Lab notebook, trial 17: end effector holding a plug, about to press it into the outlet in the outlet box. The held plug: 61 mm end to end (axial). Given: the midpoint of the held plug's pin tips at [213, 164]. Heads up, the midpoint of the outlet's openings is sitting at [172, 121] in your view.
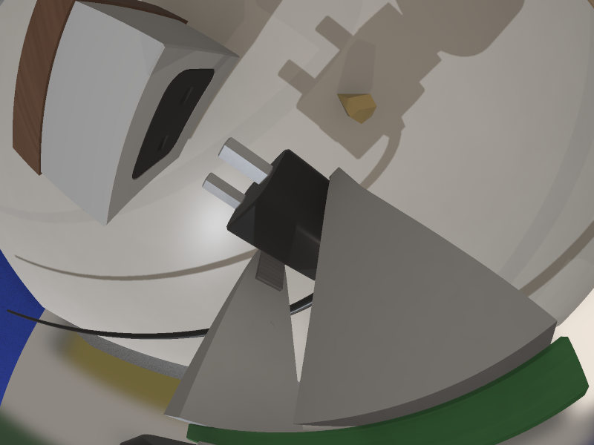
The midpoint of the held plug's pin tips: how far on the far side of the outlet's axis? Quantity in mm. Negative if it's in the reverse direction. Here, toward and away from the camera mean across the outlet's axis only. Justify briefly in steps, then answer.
Tip at [213, 164], outlet at [172, 121]
Gap along the axis ≈ 23.9 mm
Pushed straight in, it lands at [159, 127]
Its miss has a component of 7.5 px toward the camera
Scale that way ≈ 0.86 px/mm
Offset = 7.5 / 0.86 = 8.7 mm
Answer: -8.7

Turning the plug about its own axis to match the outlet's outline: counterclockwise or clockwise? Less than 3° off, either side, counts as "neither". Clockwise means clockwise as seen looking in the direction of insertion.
Clockwise

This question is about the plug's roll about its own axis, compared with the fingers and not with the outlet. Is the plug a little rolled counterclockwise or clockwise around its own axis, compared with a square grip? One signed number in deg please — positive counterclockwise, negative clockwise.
26

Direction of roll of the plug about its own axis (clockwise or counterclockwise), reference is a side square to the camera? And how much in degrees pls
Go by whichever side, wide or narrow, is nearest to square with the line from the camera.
34° clockwise

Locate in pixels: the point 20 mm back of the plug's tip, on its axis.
[261, 196]

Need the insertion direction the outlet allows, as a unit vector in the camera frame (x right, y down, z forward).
[-0.77, -0.53, -0.36]
